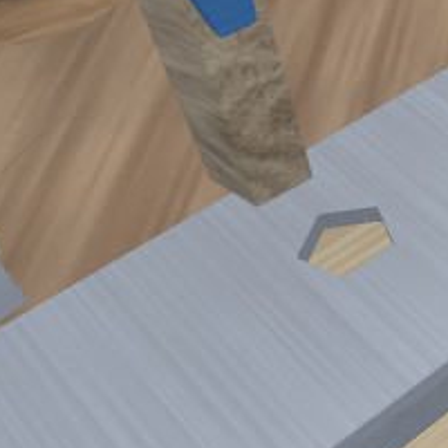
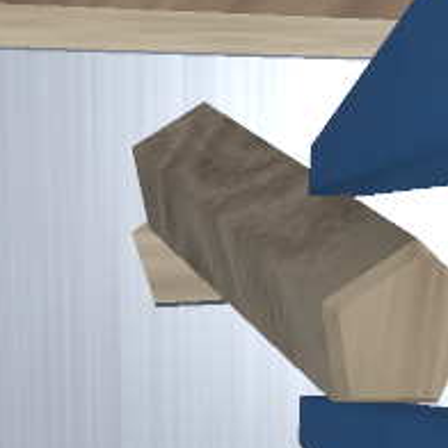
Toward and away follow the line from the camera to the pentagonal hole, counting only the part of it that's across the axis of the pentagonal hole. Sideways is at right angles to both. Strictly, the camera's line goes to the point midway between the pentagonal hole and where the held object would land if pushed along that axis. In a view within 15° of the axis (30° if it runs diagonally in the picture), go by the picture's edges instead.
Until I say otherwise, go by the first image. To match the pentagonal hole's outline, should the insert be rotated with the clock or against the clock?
against
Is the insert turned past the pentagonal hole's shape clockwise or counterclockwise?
clockwise
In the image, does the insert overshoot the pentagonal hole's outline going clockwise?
Yes.
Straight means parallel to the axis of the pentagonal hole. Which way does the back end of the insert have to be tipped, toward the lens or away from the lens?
Away from the lens
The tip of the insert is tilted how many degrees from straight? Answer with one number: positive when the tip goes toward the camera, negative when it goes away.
-11°
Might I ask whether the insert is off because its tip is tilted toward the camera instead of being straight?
No
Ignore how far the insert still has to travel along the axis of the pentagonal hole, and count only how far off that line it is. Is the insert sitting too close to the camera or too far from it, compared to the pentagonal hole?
Too far
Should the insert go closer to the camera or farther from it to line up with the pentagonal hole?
Closer
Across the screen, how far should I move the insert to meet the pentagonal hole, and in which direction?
7 mm to the right
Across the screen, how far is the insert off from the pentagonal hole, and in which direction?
7 mm to the left
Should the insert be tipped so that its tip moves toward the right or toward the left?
Its tip should move toward the right.
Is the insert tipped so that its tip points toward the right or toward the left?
Its tip points toward the left.
